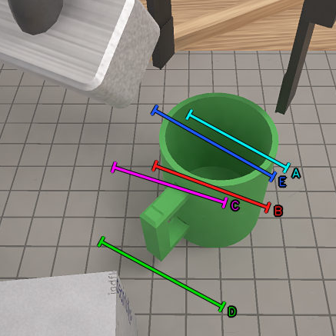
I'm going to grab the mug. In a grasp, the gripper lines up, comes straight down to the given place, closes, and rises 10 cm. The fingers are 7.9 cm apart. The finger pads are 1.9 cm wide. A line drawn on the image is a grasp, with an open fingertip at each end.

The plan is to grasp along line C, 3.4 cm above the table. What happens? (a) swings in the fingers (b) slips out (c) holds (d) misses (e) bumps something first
c
